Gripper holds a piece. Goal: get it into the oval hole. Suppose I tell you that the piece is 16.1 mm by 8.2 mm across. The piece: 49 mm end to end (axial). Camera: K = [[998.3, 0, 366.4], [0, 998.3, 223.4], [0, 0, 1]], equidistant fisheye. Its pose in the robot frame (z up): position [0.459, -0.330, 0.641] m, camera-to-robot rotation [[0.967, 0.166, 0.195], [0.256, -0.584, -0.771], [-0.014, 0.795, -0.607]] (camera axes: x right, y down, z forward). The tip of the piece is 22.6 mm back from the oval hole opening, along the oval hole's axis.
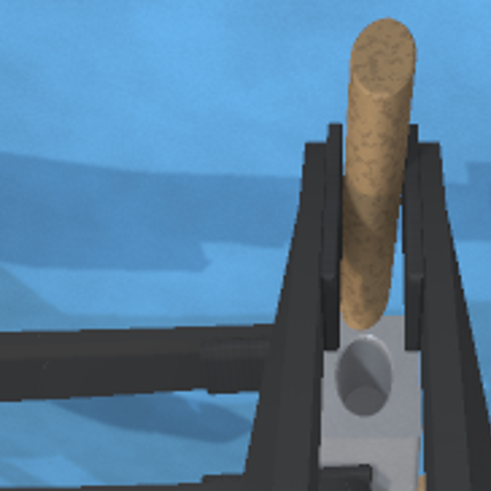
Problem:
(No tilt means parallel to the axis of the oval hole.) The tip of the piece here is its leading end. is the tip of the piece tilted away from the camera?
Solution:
yes

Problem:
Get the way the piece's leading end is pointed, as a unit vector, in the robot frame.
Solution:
[0.21, -0.98, 0.07]

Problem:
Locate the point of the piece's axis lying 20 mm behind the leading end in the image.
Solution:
[371, 207]

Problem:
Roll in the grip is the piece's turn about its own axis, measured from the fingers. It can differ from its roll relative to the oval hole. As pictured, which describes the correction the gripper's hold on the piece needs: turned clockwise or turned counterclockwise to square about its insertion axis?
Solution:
It needs to be turned counterclockwise.

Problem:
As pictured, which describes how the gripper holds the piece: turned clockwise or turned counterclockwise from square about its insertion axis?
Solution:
It's held turned clockwise from square.

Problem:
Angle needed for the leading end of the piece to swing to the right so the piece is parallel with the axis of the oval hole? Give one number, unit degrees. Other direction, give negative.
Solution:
3

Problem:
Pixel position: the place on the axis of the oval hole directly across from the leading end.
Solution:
[364, 289]

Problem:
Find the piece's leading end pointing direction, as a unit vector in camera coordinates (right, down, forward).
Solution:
[-0.05, 0.66, 0.75]

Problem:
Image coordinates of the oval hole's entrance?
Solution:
[364, 374]

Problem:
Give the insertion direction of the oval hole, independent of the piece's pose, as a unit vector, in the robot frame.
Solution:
[0.26, -0.96, 0.15]

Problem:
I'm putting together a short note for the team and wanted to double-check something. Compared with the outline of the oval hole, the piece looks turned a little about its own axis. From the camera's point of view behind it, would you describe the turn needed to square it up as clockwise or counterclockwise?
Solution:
Counterclockwise

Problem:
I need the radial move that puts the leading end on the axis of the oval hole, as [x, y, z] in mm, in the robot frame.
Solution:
[0.0, -0.1, -0.5]

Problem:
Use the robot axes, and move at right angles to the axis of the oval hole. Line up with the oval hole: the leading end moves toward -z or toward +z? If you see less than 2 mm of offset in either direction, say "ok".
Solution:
ok

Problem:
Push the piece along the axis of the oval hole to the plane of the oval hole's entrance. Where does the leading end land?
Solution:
[364, 376]

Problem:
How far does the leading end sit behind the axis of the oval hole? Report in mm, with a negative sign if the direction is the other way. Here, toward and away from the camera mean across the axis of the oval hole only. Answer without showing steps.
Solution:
0

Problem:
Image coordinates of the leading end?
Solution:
[364, 291]

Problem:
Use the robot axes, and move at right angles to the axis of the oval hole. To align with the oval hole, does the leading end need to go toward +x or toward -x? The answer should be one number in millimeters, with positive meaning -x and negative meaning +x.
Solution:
0

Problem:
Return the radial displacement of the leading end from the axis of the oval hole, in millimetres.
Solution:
0 mm
